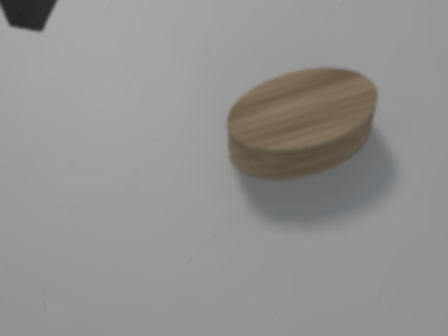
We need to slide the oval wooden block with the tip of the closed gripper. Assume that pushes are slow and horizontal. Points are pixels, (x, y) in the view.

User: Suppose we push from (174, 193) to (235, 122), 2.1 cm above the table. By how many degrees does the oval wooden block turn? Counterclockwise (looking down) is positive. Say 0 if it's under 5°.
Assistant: -14
